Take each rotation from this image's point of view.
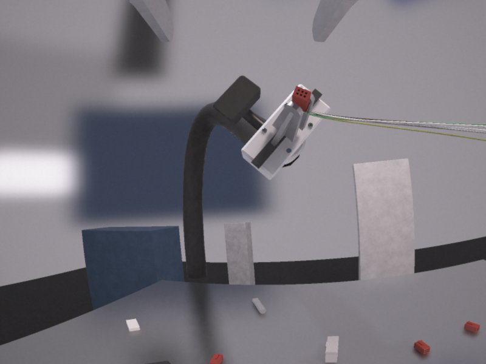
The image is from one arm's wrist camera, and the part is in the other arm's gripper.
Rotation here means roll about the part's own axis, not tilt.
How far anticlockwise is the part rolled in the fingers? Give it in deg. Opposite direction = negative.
15

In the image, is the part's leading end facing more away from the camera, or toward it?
Toward
